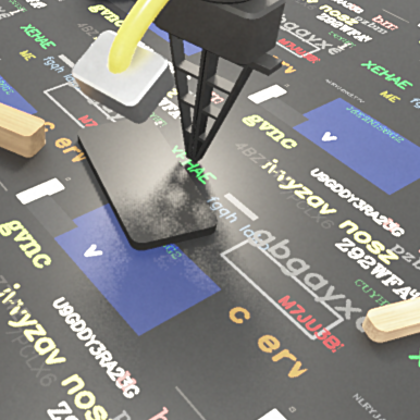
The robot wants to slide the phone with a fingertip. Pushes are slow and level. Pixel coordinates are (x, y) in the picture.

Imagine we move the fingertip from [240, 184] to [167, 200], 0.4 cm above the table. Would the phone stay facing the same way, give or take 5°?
No
